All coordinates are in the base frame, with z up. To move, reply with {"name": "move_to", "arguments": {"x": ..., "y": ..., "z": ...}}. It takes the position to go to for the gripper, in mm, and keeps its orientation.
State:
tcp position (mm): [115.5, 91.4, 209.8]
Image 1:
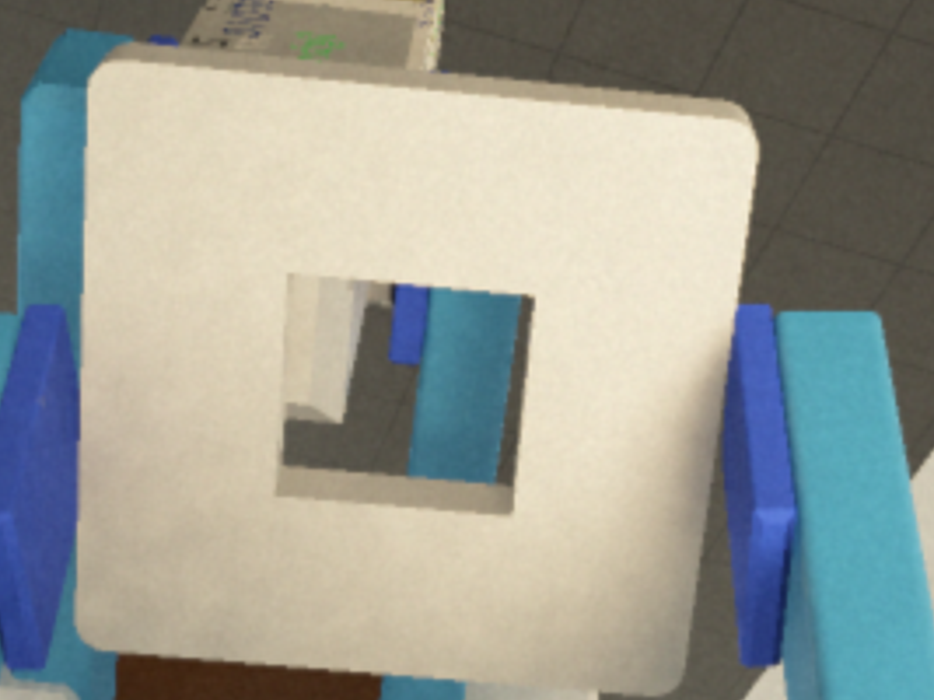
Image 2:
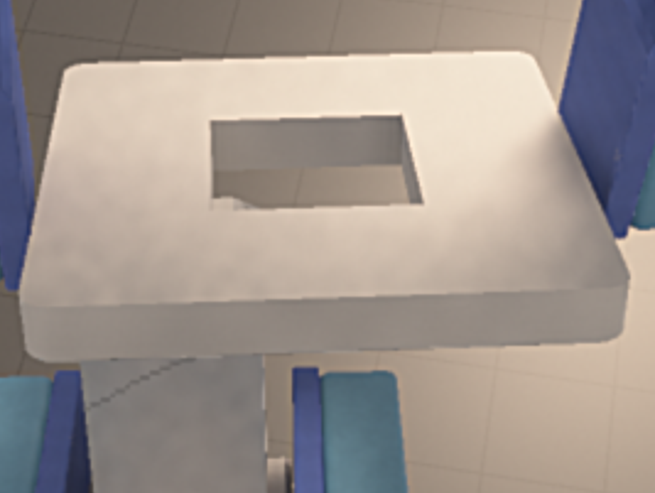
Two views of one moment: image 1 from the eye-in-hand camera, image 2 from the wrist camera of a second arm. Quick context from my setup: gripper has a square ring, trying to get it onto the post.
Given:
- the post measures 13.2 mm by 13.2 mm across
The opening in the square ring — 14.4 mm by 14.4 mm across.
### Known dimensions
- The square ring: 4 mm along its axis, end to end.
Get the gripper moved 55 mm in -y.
{"name": "move_to", "arguments": {"x": 115.5, "y": 36.4, "z": 209.8}}
